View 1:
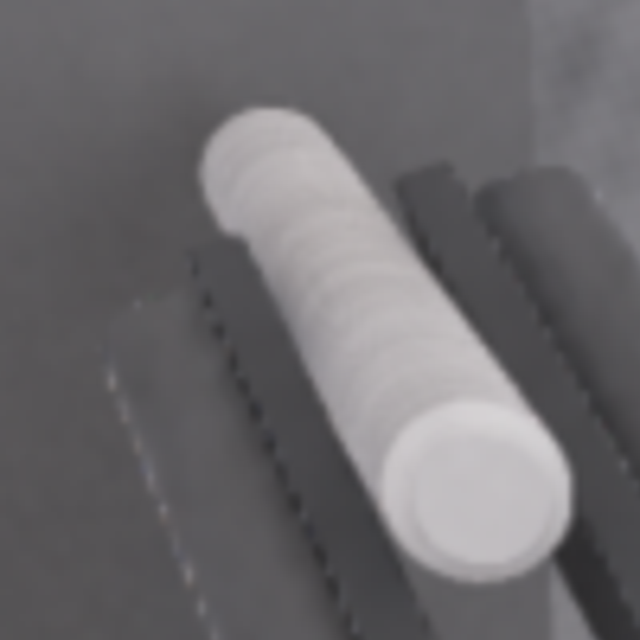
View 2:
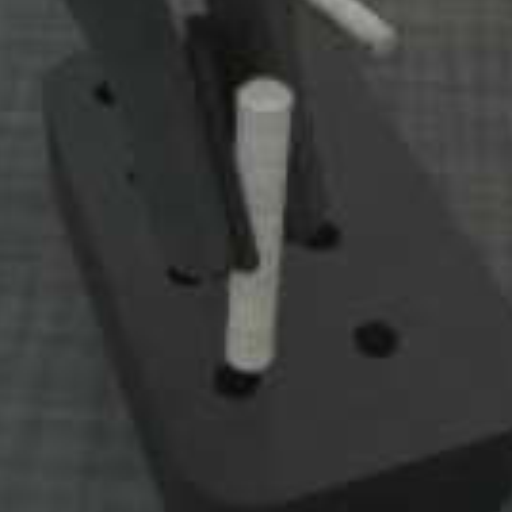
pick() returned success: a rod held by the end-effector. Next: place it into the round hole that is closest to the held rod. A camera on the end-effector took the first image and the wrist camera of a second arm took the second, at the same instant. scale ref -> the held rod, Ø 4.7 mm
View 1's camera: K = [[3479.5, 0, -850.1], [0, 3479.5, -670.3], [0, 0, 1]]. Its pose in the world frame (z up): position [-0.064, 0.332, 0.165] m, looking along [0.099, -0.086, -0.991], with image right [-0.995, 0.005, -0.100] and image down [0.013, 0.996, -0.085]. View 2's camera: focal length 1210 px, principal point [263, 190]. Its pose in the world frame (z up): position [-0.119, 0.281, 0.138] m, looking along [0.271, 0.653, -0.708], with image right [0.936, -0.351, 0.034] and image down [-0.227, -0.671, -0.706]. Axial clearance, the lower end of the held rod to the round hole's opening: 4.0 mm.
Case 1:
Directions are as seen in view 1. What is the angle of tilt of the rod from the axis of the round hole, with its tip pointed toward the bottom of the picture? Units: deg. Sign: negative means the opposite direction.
-6
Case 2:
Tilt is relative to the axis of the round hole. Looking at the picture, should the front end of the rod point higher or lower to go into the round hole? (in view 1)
lower
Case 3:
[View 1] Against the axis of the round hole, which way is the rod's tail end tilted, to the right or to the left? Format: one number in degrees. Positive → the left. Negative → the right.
3
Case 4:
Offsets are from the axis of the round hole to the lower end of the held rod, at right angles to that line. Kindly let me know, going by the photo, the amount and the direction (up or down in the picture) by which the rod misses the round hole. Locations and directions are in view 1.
Up, 1 mm
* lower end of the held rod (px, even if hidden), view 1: [268, 170]
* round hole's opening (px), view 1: [276, 174]
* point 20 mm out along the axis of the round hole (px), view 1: [421, 277]
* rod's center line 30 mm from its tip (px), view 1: [456, 461]
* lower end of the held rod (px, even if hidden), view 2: [249, 359]
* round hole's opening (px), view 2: [236, 379]
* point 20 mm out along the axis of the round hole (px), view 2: [240, 250]
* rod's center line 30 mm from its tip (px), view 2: [263, 117]
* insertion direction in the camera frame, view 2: [-0.03, 0.71, 0.71]
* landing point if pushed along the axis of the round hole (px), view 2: [248, 382]
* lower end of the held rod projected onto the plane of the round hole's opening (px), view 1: [244, 153]
